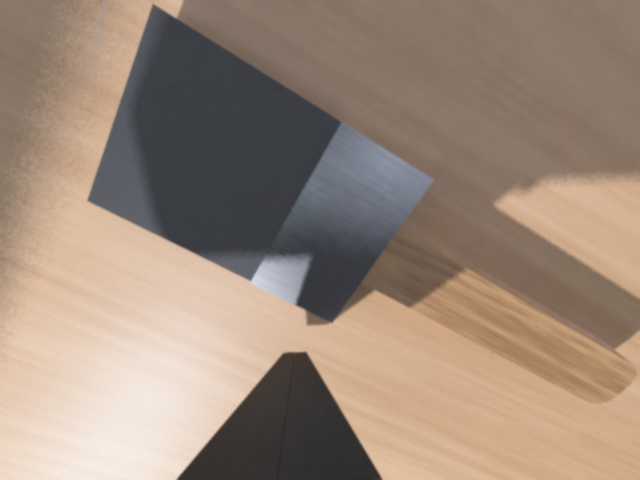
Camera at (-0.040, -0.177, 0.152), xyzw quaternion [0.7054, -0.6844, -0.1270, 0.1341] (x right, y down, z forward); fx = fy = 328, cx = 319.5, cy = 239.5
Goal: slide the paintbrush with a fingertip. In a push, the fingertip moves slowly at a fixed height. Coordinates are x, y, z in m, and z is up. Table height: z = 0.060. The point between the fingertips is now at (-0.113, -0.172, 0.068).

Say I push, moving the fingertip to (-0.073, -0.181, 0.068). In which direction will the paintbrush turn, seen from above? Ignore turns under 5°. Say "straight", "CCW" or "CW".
CW

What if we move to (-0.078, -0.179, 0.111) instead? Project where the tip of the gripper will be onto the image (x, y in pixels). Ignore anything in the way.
(326, 370)

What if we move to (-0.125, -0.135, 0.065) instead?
(189, 378)
